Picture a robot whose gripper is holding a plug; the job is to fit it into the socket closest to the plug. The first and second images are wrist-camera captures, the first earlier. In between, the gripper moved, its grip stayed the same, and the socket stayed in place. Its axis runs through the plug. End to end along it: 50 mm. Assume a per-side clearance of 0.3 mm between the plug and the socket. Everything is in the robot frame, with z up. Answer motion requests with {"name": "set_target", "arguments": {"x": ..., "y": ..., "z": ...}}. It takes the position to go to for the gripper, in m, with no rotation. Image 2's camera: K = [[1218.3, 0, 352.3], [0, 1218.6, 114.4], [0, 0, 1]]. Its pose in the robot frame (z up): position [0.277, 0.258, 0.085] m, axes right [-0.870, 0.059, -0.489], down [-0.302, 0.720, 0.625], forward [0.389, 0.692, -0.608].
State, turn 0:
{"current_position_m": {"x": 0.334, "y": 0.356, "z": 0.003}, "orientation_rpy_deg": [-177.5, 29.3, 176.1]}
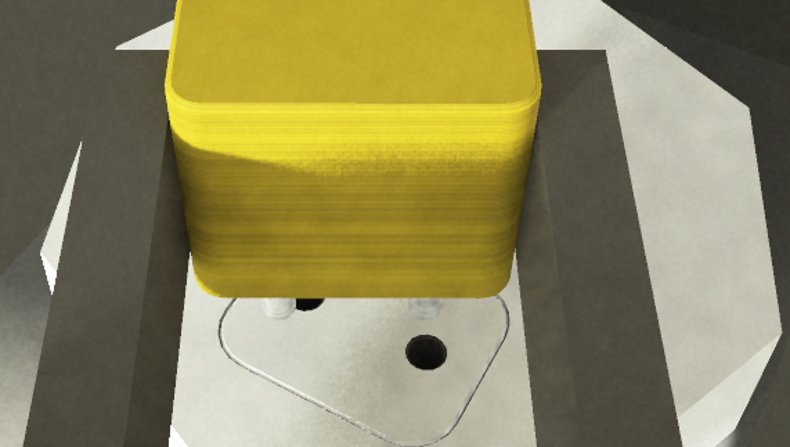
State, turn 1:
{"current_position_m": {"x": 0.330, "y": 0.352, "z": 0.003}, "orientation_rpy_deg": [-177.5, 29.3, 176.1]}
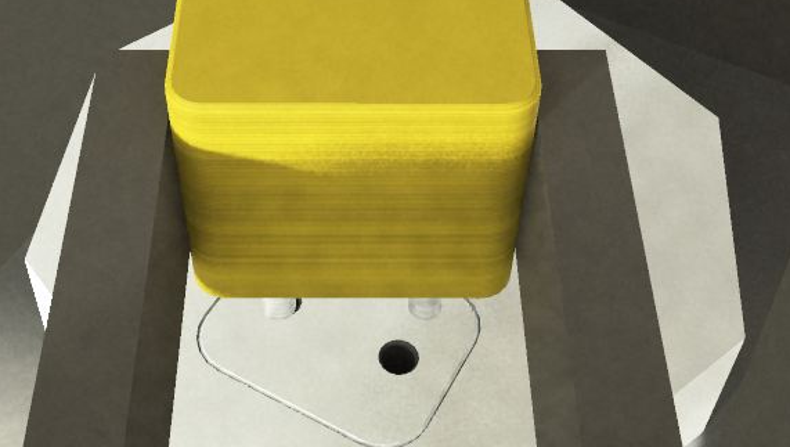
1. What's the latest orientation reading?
[-177.5, 29.3, 176.1]
